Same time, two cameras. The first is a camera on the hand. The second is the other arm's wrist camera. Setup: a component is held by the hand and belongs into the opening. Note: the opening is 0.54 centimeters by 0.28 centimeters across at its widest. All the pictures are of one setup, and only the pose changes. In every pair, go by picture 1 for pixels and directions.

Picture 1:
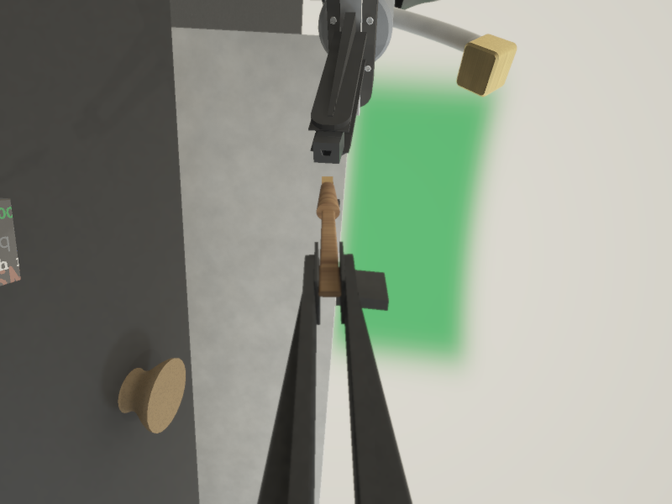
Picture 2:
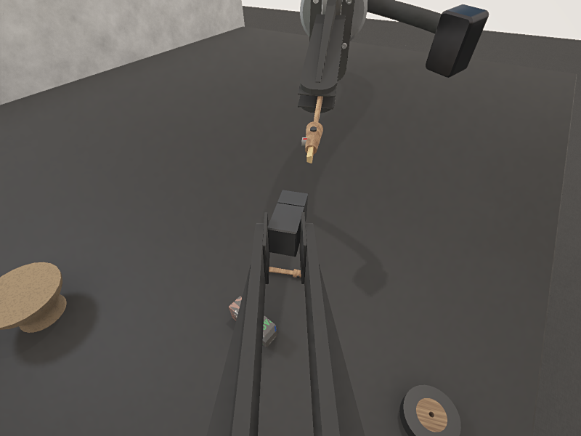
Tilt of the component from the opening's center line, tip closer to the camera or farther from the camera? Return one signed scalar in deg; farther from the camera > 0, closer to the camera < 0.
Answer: -1
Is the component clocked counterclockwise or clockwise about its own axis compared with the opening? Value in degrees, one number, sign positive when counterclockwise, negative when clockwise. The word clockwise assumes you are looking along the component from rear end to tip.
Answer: -2
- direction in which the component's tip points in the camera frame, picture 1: [-0.02, -0.69, 0.73]
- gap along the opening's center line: 29 mm

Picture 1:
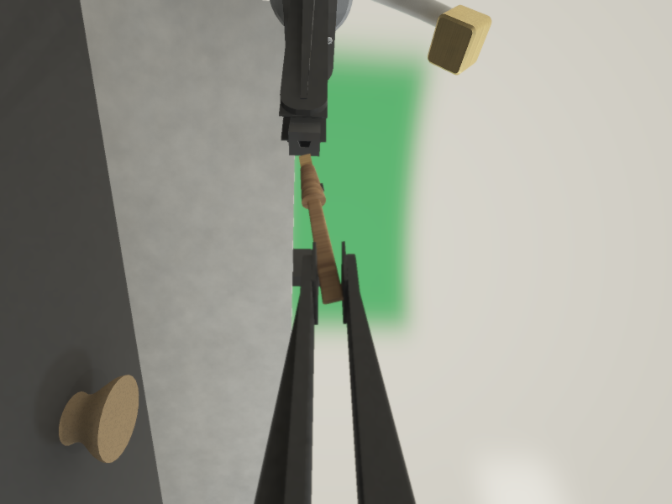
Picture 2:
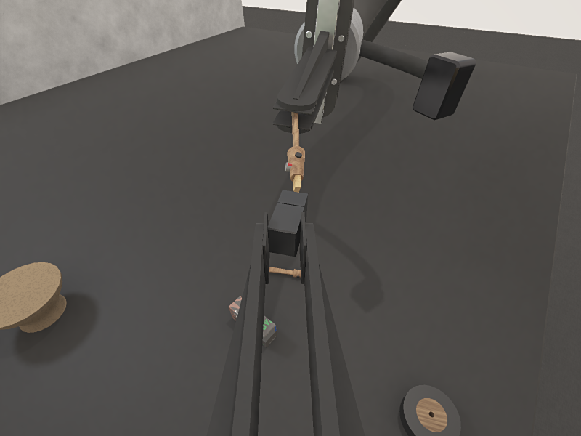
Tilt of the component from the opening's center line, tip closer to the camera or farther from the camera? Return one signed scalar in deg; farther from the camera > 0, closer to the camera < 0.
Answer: -12
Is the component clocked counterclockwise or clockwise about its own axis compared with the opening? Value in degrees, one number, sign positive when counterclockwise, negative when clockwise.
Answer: +13
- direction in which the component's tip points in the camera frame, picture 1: [-0.18, -0.83, 0.53]
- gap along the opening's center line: 10 mm
